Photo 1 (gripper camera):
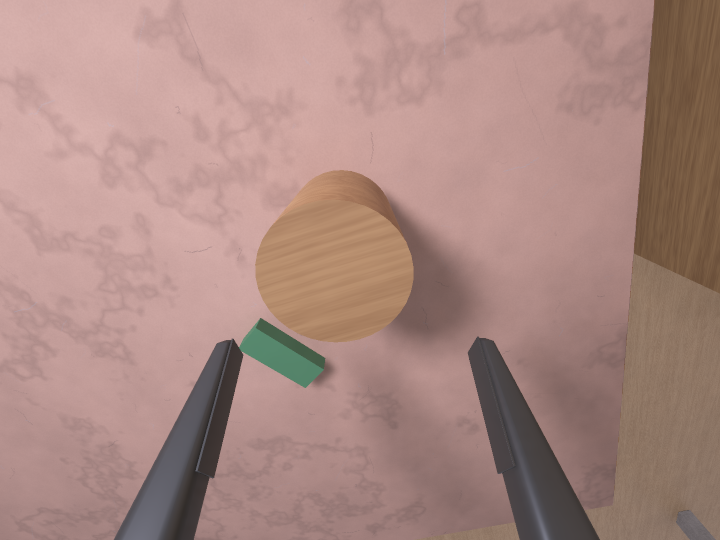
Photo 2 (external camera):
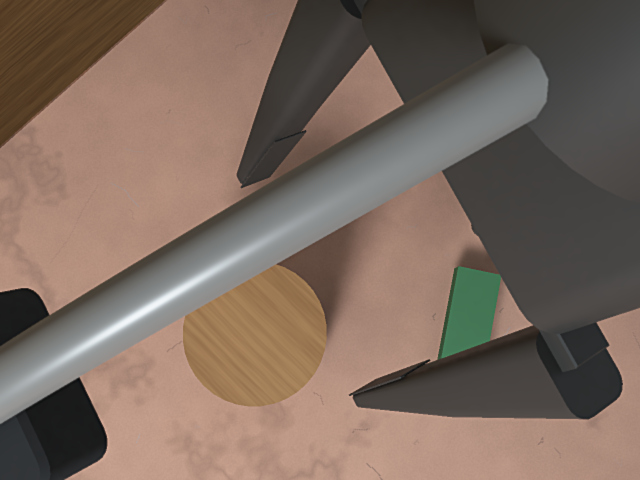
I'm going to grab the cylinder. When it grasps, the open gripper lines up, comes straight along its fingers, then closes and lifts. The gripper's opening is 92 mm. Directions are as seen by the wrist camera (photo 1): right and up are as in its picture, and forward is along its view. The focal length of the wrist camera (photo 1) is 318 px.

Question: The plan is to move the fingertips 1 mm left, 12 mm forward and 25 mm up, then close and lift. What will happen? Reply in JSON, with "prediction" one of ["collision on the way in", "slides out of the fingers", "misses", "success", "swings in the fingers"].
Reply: {"prediction": "success"}
